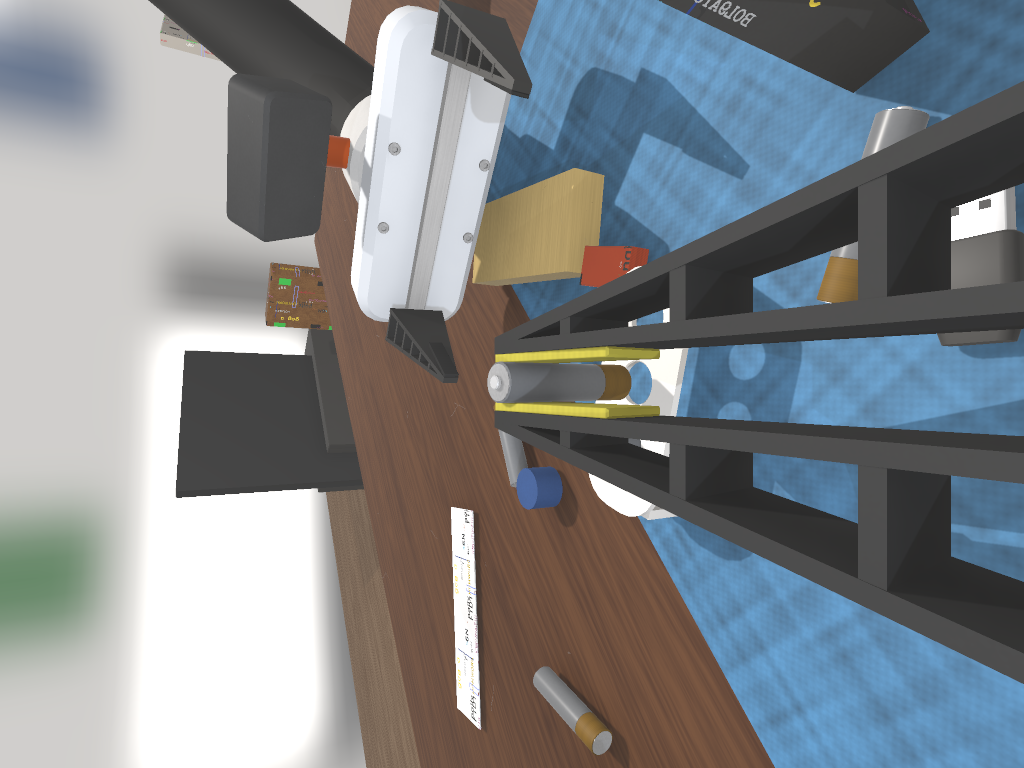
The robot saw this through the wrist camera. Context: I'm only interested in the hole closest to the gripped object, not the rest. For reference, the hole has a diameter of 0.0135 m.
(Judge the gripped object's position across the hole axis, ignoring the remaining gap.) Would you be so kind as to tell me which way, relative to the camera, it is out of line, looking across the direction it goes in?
Toward the camera
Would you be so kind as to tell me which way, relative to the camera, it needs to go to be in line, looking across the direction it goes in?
Away from the camera
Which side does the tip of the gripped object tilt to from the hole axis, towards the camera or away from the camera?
away
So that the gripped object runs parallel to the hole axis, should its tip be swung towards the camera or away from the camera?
towards
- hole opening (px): [635, 383]
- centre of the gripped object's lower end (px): [619, 382]
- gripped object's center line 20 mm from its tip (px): [569, 382]
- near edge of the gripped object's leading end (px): [632, 382]
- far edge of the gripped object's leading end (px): [606, 382]
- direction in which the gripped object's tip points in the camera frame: [0.82, 0.00, 0.58]
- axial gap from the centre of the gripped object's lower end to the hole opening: 8.5 mm
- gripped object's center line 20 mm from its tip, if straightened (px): [563, 381]
